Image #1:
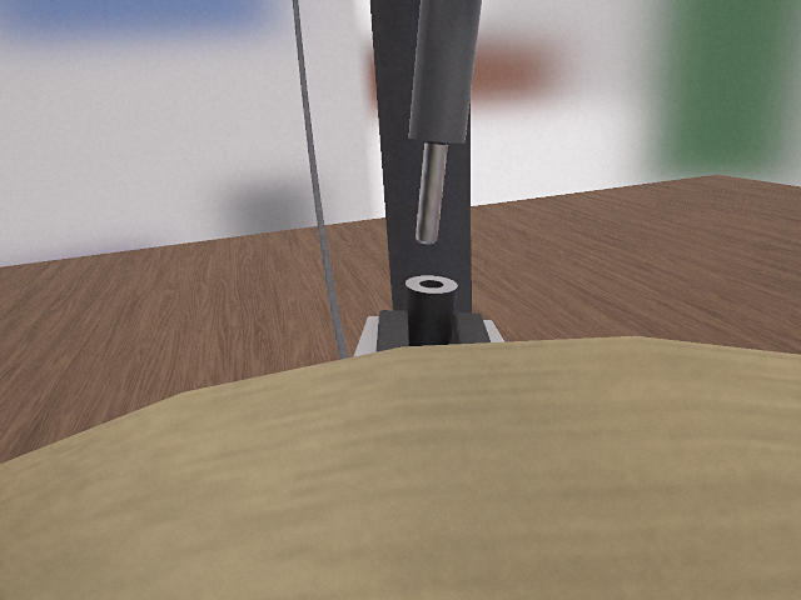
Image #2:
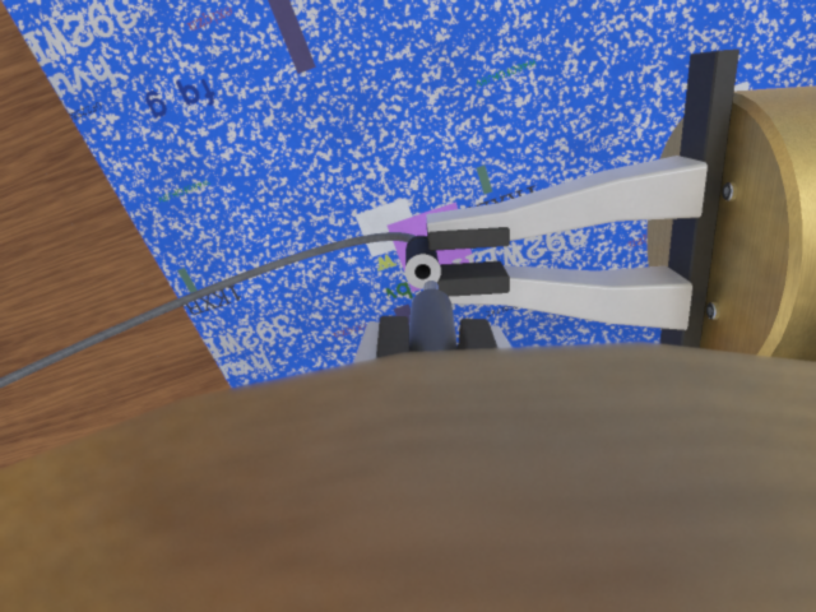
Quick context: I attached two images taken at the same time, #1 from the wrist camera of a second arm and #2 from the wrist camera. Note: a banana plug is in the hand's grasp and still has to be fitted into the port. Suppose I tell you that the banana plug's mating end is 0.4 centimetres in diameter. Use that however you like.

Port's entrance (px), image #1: (431, 284)
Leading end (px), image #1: (426, 242)
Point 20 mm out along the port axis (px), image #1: (437, 178)
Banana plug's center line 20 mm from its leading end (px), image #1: (437, 128)
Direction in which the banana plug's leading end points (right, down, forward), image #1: [-0.09, 0.94, 0.33]
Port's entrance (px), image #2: (422, 271)
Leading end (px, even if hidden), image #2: (431, 286)
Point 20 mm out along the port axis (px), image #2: (424, 296)
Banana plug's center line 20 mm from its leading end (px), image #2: (431, 311)
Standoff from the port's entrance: 8.7 mm
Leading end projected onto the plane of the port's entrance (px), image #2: (429, 276)
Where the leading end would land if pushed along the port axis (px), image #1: (423, 287)
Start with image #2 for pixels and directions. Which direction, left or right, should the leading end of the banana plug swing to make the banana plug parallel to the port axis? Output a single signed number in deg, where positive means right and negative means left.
-2
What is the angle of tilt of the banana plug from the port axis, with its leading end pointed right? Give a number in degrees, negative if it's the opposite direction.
2
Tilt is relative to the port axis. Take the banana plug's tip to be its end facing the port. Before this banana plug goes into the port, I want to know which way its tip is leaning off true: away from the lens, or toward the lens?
Away from the lens
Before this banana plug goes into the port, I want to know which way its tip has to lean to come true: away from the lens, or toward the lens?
Toward the lens
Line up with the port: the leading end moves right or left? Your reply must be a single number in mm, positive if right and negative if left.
-1.8
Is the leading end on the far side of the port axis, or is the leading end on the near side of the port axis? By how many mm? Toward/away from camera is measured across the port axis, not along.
1.7 mm to the far side
